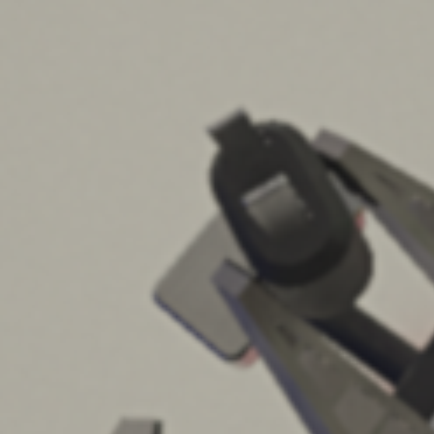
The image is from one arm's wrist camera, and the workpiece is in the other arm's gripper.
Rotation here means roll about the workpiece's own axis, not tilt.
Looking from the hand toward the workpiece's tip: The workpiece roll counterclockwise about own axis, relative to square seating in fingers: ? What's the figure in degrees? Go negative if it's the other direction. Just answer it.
25.5
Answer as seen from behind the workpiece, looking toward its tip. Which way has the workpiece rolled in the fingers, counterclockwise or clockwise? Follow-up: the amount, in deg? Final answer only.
counterclockwise, 25.5°
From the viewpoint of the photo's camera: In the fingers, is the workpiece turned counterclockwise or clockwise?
clockwise
